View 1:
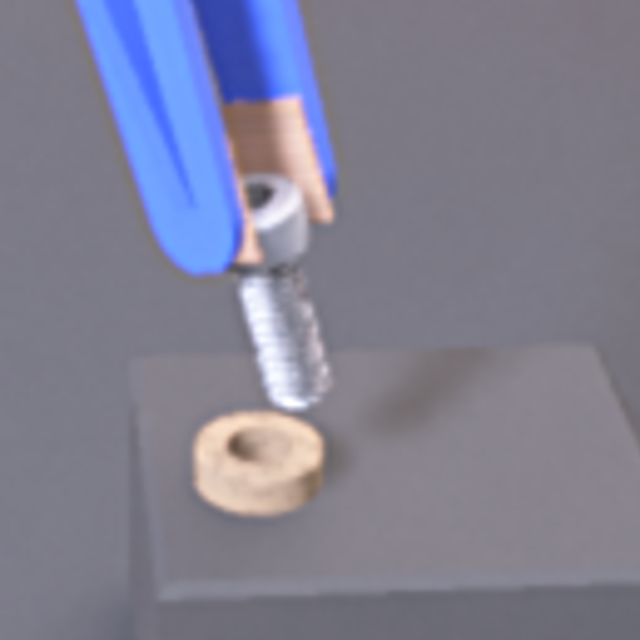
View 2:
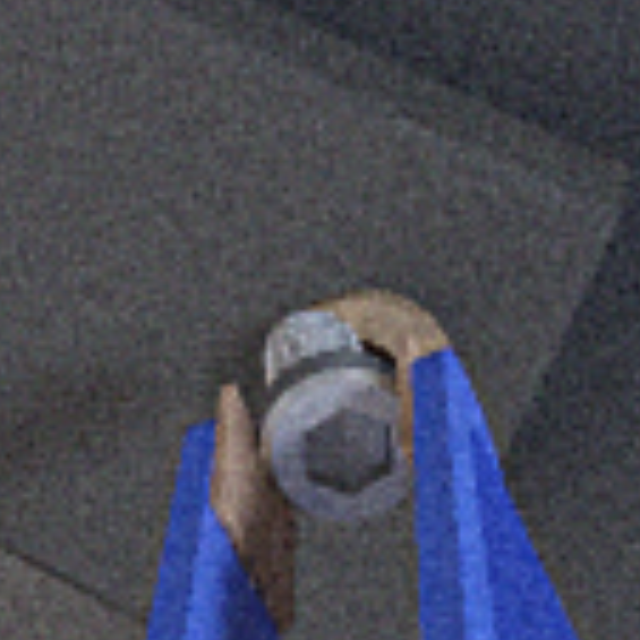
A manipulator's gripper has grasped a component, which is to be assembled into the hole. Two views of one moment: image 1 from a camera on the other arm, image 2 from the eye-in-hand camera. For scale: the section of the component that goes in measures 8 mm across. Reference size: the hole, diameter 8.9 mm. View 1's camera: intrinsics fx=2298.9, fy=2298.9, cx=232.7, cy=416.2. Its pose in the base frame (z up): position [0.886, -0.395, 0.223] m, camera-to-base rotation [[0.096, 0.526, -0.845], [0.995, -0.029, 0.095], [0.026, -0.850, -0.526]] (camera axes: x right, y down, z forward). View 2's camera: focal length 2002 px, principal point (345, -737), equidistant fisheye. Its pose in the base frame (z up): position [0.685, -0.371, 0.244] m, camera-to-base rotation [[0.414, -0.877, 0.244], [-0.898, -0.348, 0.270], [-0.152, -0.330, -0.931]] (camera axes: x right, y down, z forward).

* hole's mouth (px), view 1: (259, 444)
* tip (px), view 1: (299, 389)
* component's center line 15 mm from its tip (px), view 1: (273, 292)
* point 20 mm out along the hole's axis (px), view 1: (264, 309)
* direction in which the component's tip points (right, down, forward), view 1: [0.23, 0.78, 0.58]
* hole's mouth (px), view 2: (356, 386)
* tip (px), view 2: (310, 352)
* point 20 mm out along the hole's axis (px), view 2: (319, 437)
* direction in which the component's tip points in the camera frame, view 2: [-0.11, 0.28, 0.95]
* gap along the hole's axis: 10.5 mm
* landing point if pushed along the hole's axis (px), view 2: (330, 329)
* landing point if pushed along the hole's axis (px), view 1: (296, 459)
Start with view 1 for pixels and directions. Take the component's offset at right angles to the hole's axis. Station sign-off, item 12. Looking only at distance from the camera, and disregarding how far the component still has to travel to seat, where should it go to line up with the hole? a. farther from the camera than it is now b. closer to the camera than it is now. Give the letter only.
a
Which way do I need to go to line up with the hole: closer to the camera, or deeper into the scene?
Deeper into the scene.
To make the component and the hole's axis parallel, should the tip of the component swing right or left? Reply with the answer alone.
left
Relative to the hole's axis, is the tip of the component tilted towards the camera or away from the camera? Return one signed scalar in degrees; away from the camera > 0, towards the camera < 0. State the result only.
5
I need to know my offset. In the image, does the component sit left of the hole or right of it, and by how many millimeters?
Right of it, 4.8 mm
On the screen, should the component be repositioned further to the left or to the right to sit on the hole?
It should be repositioned further to the left.
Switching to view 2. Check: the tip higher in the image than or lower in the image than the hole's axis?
higher
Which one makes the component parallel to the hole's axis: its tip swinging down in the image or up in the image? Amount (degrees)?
3° down
